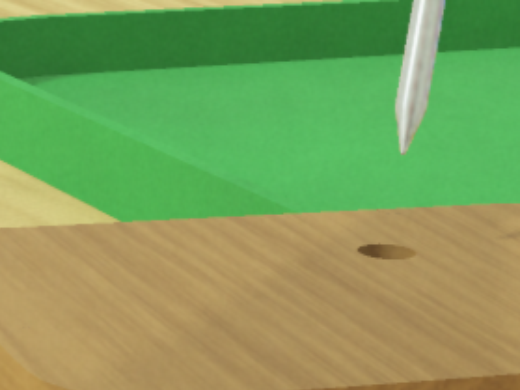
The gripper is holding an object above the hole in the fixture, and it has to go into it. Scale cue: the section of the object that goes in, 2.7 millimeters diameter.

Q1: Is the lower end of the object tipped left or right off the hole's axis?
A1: left
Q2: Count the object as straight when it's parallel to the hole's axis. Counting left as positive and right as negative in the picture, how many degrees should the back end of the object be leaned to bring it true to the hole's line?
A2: 5°
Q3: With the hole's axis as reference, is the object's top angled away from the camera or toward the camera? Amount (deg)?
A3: 31° away
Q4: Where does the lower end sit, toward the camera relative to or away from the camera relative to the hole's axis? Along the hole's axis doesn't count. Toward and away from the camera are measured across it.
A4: away
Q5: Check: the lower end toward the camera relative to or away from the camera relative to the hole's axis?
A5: away
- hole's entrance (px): (386,251)
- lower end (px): (402,154)
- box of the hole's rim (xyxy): [357, 243, 416, 259]
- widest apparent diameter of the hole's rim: 59 px
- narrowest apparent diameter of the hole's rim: 15 px
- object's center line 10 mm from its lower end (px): (421,44)
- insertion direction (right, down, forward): [-0.04, 0.94, 0.33]
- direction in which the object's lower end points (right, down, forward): [-0.18, 0.96, -0.19]
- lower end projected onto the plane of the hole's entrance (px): (395,244)
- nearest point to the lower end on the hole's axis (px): (393,160)
